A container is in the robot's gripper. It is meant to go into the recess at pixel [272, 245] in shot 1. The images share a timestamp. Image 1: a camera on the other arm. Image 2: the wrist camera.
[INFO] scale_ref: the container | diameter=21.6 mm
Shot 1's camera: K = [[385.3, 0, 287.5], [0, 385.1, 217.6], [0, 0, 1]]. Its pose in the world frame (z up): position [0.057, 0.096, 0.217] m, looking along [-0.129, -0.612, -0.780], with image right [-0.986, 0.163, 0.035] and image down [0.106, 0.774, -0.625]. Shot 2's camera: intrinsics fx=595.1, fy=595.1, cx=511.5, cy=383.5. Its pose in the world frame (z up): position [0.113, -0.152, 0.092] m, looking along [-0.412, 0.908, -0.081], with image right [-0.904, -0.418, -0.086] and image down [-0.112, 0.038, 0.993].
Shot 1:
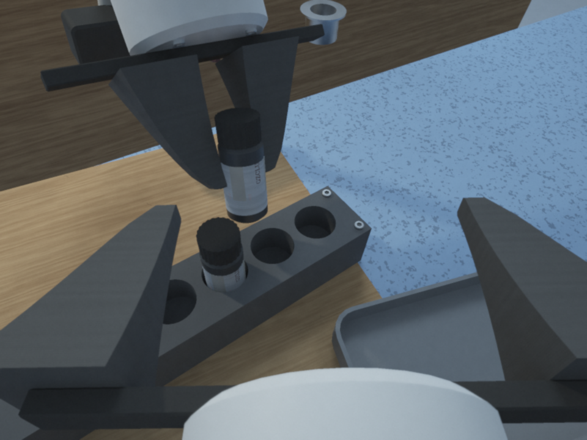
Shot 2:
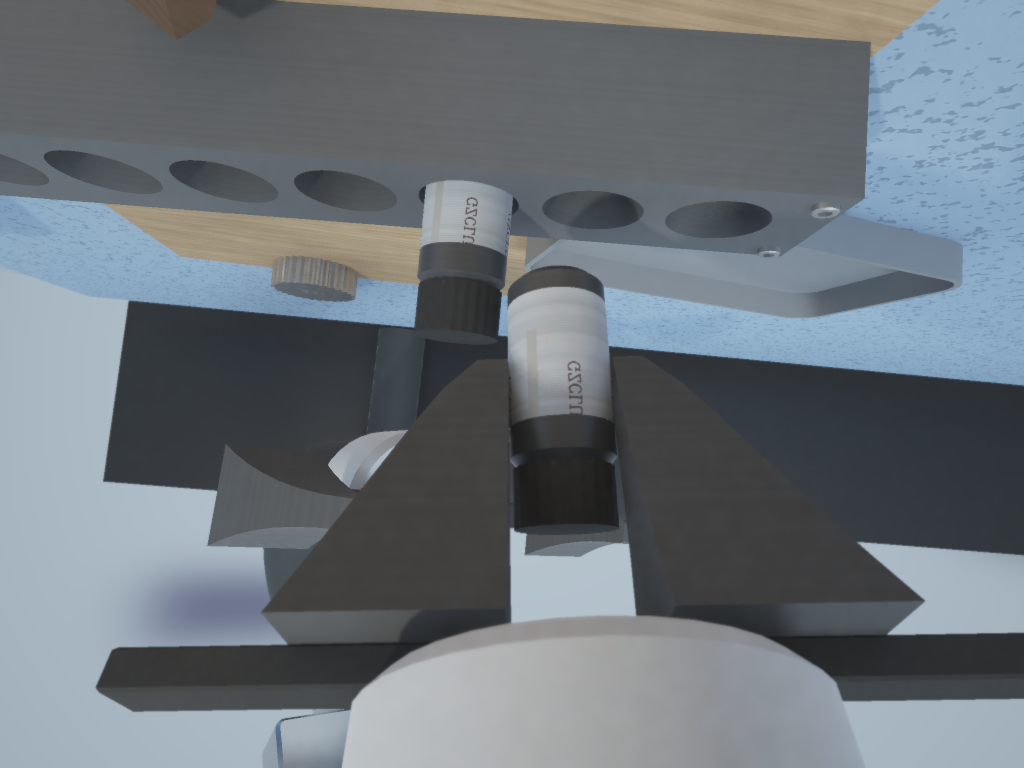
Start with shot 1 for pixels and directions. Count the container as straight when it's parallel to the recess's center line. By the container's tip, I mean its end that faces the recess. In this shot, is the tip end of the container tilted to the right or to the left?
It's tilted to the right.
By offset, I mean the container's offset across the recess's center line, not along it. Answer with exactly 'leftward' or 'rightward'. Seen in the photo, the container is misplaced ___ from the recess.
leftward
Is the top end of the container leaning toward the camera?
No
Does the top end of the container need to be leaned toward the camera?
Yes
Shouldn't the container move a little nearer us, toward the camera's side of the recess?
Yes
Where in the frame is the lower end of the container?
(247, 213)
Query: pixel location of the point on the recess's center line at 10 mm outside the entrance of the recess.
(272, 234)
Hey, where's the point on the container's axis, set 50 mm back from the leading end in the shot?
(238, 123)
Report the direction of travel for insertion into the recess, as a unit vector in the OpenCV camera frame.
[-0.04, 0.62, 0.78]
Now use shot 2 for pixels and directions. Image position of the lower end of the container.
(555, 285)
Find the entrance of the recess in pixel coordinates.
(592, 211)
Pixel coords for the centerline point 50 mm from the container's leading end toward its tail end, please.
(565, 509)
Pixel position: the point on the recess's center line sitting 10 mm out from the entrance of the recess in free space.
(589, 250)
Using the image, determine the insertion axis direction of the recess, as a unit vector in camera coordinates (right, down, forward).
[0.09, -0.99, 0.08]
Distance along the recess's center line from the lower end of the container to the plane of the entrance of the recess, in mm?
22.3 mm
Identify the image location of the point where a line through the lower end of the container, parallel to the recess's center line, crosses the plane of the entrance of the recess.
(562, 190)
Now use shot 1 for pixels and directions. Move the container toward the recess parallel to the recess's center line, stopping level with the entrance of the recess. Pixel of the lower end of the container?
(249, 238)
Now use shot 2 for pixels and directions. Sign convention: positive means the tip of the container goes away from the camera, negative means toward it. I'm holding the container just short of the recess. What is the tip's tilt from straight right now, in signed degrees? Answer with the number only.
15
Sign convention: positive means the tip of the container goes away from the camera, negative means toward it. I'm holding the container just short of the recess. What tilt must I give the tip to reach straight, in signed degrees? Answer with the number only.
-15
